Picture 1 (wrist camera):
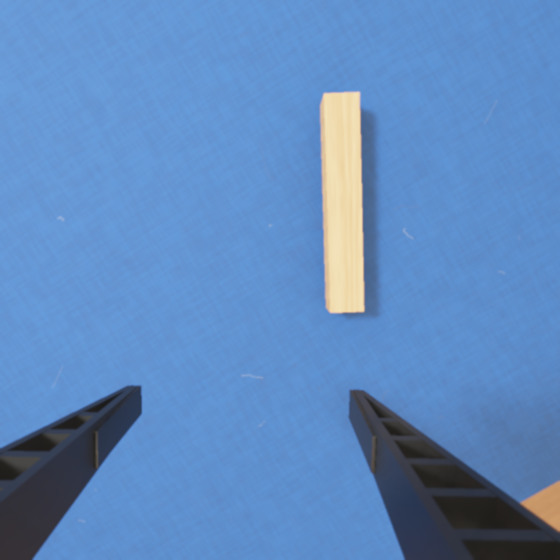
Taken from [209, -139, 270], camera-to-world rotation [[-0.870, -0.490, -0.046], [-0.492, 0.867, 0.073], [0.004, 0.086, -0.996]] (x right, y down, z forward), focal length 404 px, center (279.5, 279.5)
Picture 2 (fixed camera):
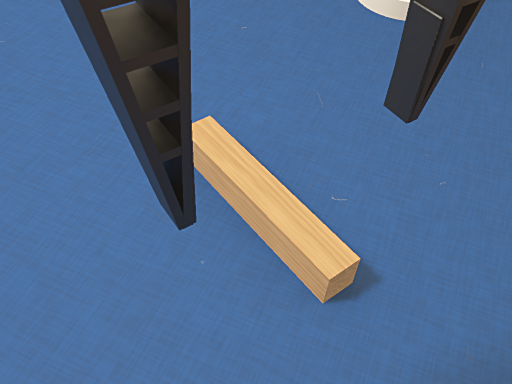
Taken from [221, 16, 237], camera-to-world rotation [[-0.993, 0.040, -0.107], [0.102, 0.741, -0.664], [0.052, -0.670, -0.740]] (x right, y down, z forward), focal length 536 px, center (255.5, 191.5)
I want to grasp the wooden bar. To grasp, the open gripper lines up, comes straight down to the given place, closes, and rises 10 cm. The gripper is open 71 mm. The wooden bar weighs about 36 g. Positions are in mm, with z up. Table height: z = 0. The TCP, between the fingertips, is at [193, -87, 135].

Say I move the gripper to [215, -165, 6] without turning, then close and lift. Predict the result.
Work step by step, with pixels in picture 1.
Open fingertips: [235, 203] and [345, 206]
Their height above the table: 6 mm
Way in: a finger hits the wooden bar at [350, 211].
Answer: A finger hits the wooden bar on the way in.

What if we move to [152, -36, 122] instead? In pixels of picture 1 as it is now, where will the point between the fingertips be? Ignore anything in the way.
[276, 549]

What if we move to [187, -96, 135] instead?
[273, 387]

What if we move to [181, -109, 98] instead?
[302, 338]

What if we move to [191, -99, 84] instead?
[270, 340]
